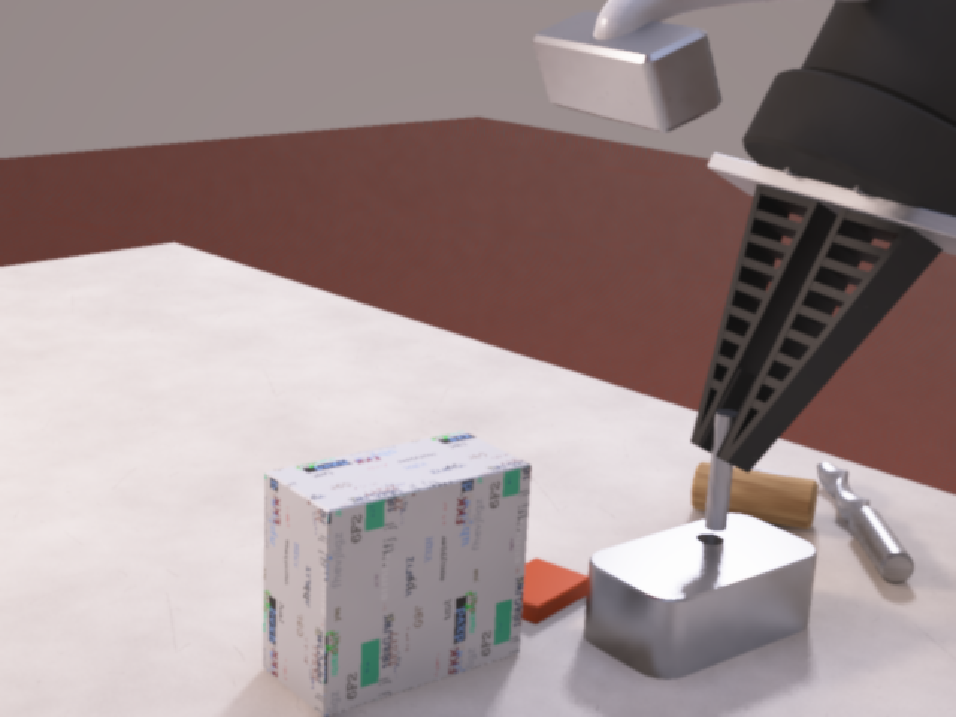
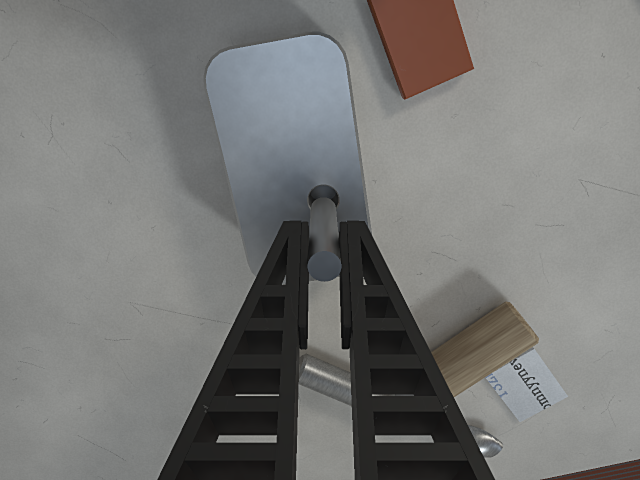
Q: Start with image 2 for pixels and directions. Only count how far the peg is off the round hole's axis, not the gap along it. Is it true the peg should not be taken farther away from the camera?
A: Yes
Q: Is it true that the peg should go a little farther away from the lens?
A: No
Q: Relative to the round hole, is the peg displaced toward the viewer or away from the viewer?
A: Away from the viewer
